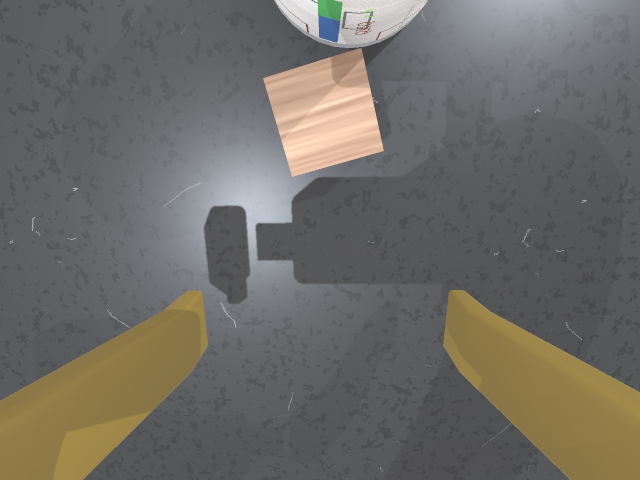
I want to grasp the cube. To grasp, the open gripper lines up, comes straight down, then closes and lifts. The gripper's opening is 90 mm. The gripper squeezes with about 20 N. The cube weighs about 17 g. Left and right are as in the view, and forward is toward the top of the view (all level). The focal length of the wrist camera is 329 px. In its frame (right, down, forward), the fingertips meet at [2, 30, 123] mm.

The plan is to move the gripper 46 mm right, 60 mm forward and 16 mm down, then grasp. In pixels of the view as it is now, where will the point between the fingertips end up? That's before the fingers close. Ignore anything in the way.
[450, 154]

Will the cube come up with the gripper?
No
